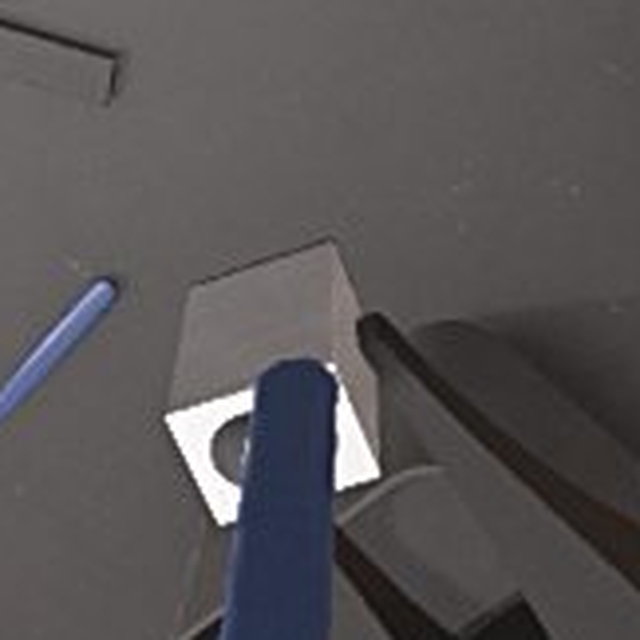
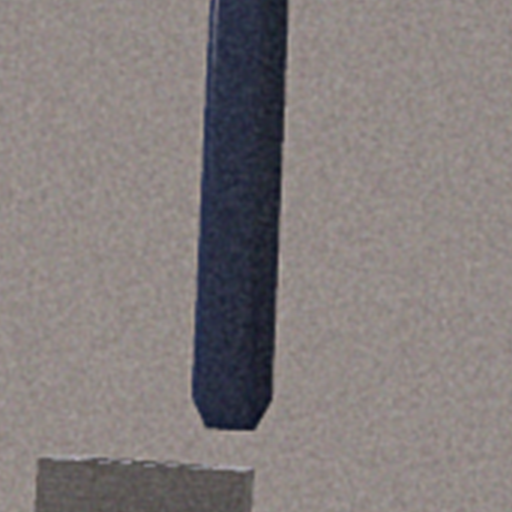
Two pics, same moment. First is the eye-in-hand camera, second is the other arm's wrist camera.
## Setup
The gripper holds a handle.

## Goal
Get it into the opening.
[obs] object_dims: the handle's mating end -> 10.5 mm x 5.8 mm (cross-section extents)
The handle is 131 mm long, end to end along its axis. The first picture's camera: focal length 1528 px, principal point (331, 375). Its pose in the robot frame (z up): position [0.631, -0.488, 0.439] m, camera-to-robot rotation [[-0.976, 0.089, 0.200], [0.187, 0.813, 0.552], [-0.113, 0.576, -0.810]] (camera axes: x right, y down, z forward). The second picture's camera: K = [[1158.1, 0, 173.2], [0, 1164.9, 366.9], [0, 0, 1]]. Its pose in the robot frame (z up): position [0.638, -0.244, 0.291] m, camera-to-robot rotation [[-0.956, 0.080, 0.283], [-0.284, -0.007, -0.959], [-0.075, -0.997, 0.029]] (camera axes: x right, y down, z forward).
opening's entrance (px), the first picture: (274, 446)
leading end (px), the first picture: (297, 370)
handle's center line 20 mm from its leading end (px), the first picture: (290, 460)
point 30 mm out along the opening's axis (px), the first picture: (264, 591)
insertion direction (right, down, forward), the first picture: [0.00, -0.51, 0.86]
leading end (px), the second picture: (230, 430)
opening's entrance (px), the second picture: (152, 462)
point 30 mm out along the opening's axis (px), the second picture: (168, 205)
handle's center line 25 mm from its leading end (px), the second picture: (239, 232)
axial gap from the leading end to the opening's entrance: 4 mm
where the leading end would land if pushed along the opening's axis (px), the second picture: (228, 464)
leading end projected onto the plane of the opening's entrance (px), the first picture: (298, 353)

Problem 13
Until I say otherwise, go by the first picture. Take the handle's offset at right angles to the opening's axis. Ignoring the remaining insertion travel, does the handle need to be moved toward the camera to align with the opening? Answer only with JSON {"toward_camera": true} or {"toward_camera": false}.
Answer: {"toward_camera": false}

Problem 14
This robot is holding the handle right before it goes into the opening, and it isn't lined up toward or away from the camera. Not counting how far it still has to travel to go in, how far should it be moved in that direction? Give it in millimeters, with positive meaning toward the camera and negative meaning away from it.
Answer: -14 mm

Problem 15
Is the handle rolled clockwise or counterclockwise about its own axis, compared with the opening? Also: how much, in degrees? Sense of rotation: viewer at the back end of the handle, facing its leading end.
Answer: clockwise, 14°

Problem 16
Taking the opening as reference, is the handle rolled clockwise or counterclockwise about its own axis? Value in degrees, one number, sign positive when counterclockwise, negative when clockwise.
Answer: -14

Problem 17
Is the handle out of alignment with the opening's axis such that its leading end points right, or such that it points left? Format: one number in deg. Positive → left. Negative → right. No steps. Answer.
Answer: -1

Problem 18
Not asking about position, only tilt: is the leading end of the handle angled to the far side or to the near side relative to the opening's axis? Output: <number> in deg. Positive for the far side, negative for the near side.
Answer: 0

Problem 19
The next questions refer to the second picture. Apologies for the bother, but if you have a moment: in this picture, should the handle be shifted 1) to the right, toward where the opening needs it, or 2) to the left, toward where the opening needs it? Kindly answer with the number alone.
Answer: 2

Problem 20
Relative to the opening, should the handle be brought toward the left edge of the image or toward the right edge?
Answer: It should be brought toward the left edge.
